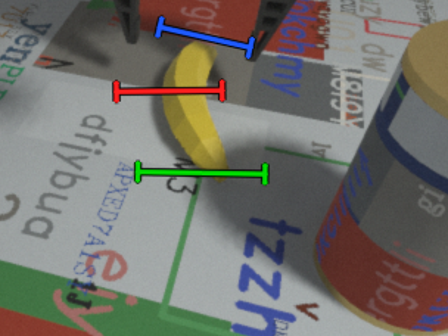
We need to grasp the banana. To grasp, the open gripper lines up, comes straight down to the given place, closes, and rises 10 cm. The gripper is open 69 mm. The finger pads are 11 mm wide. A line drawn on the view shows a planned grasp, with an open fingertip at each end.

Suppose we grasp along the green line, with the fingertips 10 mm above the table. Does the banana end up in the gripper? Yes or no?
No
